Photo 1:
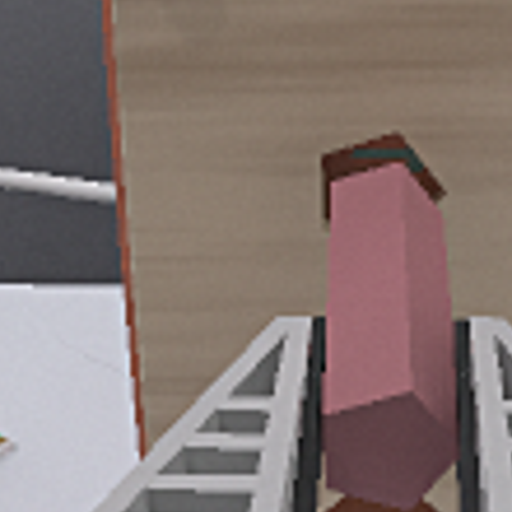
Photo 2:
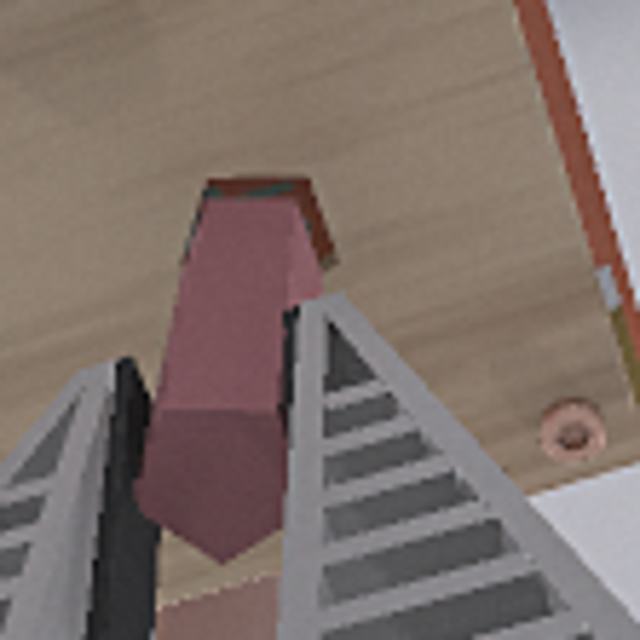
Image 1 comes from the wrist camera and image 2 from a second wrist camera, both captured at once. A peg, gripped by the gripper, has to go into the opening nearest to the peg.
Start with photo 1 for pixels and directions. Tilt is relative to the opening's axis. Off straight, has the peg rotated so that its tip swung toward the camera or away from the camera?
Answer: Toward the camera
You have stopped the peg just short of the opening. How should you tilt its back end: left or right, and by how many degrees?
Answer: Left, 2°
